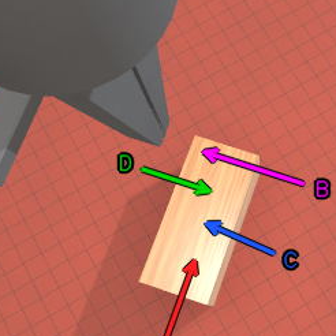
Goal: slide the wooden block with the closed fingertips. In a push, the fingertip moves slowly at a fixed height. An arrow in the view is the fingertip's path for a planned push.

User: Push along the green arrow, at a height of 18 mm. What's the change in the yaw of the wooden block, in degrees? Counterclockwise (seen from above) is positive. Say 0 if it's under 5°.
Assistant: -22

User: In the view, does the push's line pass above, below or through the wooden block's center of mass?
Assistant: Above it
